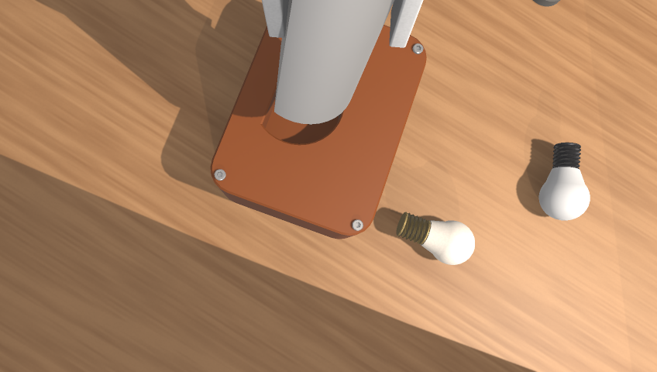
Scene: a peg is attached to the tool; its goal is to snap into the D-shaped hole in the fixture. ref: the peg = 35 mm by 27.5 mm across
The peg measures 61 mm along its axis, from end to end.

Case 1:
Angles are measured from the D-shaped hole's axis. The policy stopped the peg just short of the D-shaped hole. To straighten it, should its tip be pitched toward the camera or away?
Its tip should be pitched away from the camera.
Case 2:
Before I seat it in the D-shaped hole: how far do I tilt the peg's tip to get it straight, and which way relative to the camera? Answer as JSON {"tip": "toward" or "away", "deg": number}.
{"tip": "away", "deg": 13.3}
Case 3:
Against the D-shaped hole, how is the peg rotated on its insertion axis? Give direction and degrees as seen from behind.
Anticlockwise 14.9°
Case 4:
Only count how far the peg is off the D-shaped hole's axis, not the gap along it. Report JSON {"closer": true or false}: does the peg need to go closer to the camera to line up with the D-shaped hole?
{"closer": false}
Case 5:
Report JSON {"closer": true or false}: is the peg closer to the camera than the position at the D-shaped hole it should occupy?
{"closer": true}
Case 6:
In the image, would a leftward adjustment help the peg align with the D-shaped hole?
Yes
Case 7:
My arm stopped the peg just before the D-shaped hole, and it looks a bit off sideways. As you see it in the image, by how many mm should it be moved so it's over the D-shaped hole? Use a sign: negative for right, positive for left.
+1.4 mm
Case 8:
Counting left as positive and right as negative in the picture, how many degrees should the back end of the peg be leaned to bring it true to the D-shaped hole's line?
3.9°
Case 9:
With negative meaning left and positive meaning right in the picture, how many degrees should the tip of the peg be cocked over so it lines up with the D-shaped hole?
3.9°
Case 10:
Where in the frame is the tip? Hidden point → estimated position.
[305, 82]
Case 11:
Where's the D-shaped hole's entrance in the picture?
[299, 100]
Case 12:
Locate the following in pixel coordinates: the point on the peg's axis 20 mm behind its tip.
[314, 47]
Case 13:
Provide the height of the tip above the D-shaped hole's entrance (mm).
22.3
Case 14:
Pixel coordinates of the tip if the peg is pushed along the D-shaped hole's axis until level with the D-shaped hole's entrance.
[302, 103]
